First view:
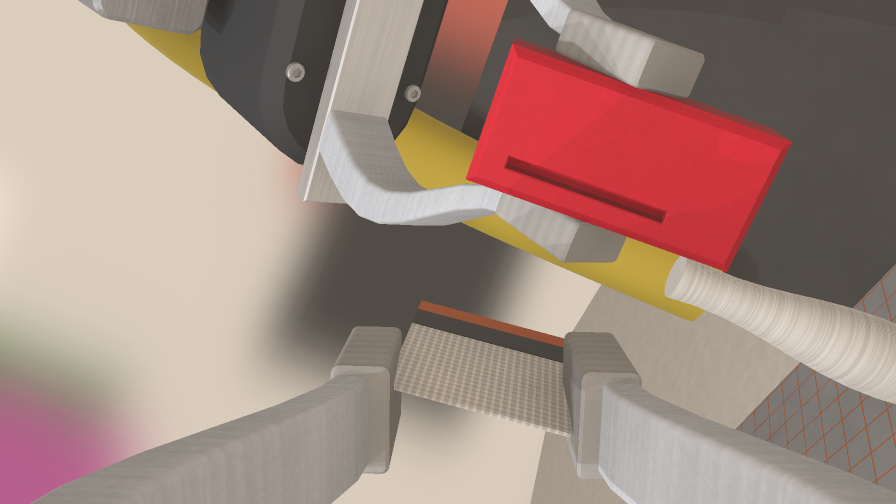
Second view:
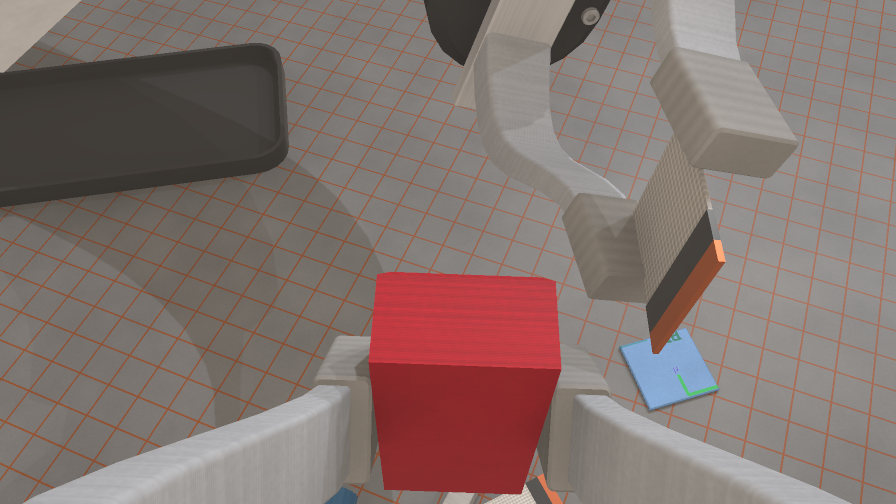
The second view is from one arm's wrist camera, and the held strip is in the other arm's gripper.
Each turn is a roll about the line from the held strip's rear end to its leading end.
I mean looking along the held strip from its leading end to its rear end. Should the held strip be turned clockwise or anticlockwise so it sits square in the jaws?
clockwise
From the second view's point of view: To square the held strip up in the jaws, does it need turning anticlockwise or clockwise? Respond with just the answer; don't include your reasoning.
clockwise
